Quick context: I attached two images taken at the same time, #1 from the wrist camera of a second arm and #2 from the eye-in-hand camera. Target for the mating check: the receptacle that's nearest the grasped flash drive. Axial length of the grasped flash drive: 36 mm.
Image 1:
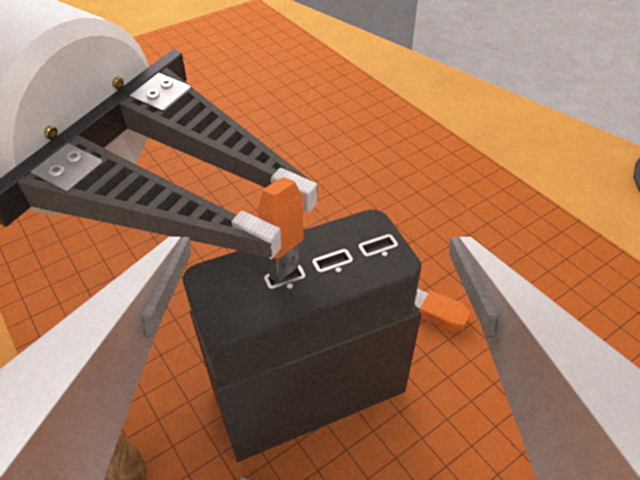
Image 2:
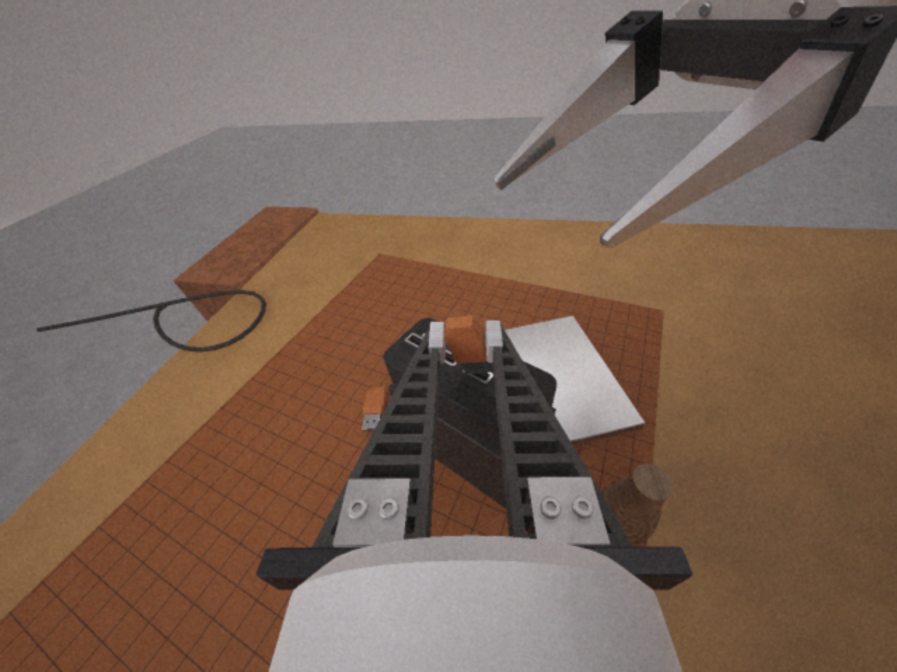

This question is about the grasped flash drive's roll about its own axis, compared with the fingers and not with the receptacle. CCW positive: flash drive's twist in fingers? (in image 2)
-5°

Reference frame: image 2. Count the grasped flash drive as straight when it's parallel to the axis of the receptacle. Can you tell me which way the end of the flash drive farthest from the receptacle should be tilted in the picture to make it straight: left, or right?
Right

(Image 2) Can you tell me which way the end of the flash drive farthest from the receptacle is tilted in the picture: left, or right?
Left

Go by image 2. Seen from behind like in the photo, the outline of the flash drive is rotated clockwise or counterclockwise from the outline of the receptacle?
counterclockwise

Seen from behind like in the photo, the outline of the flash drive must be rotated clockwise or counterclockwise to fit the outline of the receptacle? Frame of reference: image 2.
clockwise

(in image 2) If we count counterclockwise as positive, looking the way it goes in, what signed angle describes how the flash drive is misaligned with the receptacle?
30°

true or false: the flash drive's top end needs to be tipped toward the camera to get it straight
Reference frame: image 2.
false

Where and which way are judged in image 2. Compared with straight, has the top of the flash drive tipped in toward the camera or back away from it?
It has tipped 6 degrees in toward the camera.
